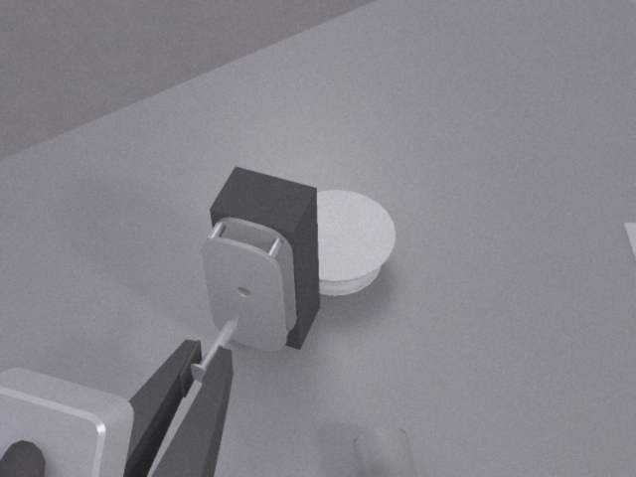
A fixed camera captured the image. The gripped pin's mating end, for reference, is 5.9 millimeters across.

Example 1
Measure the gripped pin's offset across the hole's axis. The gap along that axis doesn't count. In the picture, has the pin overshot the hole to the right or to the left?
It has overshot to the right.

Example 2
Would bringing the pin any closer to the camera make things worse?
Yes

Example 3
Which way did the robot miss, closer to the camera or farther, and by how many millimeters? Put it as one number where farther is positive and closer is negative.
-3.3 mm

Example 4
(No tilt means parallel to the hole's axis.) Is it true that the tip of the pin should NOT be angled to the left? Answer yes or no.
no

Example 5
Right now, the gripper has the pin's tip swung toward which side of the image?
Right
